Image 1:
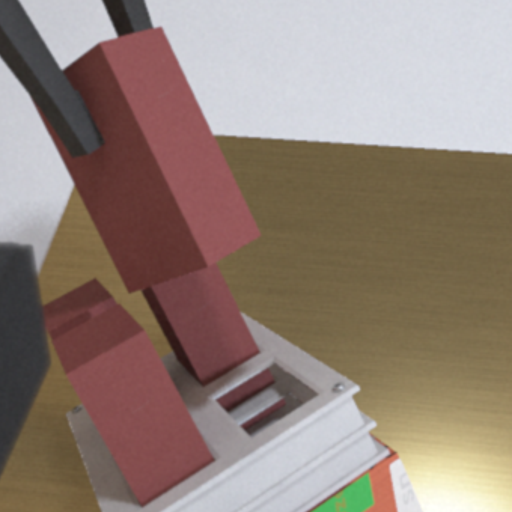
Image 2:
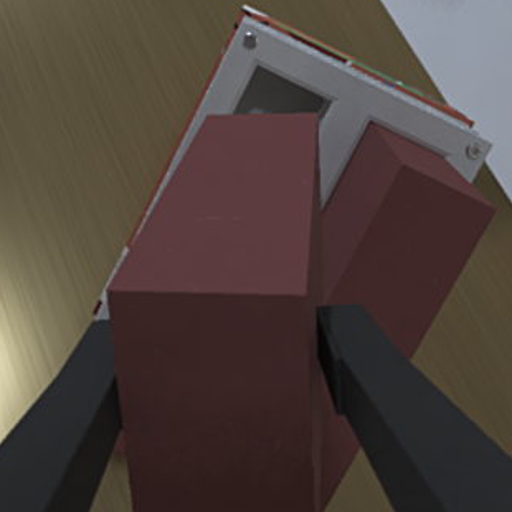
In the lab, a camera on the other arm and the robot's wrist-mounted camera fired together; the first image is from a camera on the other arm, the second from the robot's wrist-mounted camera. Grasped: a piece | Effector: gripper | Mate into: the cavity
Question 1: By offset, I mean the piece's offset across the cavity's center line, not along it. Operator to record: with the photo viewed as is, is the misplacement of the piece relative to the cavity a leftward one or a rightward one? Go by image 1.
Leftward
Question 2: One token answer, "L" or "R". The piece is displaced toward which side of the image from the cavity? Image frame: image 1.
L
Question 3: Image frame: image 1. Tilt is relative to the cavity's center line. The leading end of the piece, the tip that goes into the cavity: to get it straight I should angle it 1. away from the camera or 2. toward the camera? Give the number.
1
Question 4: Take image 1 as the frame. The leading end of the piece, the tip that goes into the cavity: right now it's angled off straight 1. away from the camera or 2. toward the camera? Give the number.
2
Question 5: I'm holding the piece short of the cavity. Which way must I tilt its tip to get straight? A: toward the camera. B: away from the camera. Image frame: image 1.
B
